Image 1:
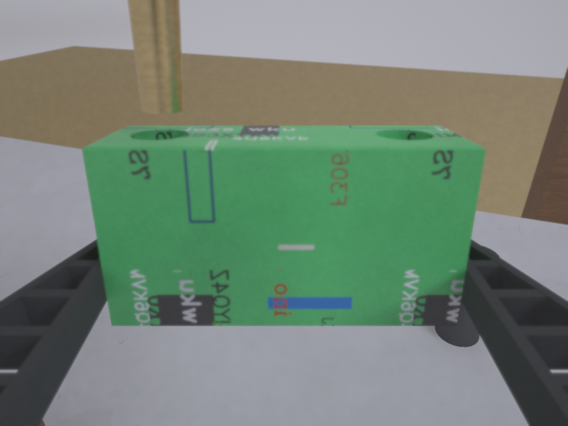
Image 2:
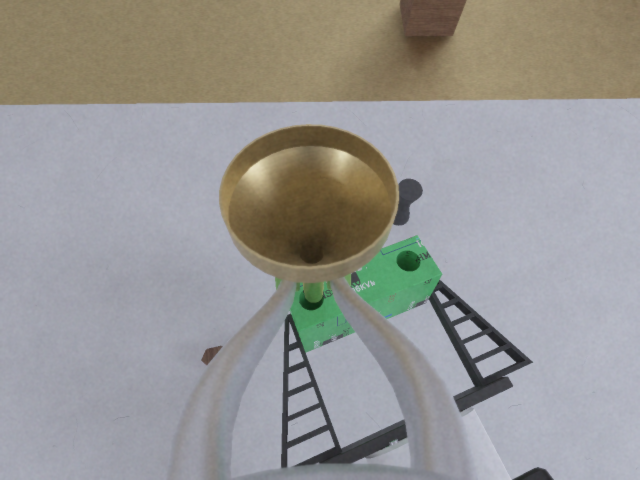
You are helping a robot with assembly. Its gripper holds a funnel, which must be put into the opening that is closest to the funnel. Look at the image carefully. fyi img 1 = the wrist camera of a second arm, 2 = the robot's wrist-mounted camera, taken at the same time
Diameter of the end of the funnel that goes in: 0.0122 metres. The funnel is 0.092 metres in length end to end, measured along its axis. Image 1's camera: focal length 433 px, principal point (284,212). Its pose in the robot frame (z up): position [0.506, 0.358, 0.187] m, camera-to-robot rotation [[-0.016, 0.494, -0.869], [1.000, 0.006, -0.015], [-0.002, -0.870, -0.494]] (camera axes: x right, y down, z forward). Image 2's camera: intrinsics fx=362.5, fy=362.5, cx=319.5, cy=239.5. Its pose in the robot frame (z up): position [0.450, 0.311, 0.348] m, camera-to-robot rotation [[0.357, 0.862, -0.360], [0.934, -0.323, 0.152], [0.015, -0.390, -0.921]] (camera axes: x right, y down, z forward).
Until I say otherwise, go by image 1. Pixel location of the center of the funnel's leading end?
(162,110)
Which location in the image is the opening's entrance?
(159,134)
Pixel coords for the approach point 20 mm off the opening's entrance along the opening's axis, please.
(150,47)
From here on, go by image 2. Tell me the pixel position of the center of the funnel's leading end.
(313,294)
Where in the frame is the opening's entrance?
(311,298)
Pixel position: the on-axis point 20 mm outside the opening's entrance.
(309,283)
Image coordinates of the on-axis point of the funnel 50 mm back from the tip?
(311,250)
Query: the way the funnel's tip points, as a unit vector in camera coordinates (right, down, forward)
[0.00, 0.50, 0.87]
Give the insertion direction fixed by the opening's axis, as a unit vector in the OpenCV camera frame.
[0.04, 0.52, 0.86]
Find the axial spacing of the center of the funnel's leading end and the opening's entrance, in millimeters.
6 mm
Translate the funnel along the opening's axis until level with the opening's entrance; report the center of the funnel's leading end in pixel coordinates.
(314,298)
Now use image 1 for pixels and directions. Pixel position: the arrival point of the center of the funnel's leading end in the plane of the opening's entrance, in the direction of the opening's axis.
(165,134)
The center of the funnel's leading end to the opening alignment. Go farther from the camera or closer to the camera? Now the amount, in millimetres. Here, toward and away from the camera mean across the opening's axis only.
farther, 1 mm
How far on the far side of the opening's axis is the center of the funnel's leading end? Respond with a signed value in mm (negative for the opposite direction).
-1
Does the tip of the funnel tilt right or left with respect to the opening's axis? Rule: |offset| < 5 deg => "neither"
neither
